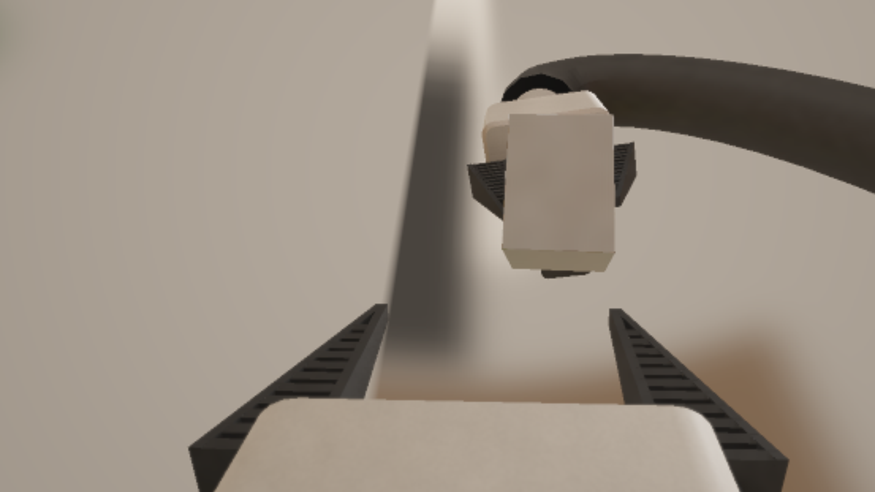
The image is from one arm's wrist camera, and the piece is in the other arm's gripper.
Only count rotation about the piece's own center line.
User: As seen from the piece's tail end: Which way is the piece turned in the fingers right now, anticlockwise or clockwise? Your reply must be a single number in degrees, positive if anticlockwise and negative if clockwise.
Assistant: 9
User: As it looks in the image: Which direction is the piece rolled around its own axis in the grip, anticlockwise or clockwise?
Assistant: clockwise
